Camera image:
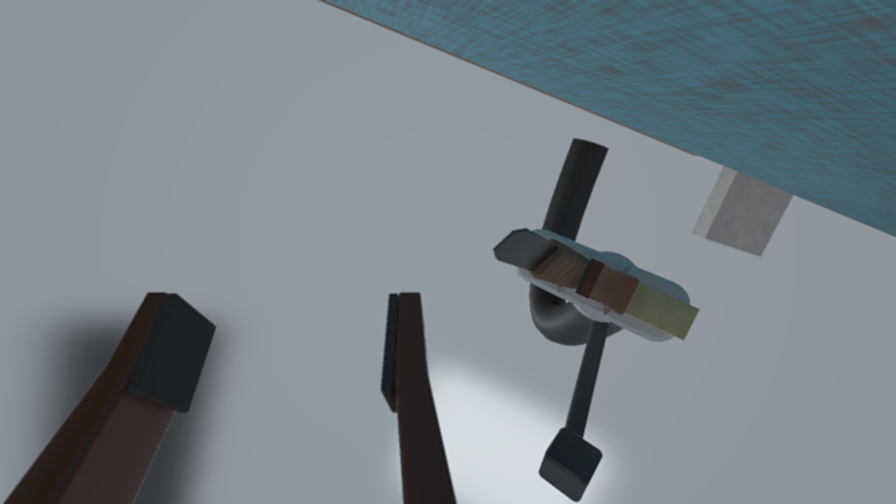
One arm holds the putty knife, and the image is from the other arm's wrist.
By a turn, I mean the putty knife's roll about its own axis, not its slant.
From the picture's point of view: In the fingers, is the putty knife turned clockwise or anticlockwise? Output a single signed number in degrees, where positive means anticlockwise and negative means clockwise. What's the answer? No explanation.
-25
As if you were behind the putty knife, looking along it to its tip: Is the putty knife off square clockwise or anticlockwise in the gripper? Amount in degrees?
Anticlockwise, 25°
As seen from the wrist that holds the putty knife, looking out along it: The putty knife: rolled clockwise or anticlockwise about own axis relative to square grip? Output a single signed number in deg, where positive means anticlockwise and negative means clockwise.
+25
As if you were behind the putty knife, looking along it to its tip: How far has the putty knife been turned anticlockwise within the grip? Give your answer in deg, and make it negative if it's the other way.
+25
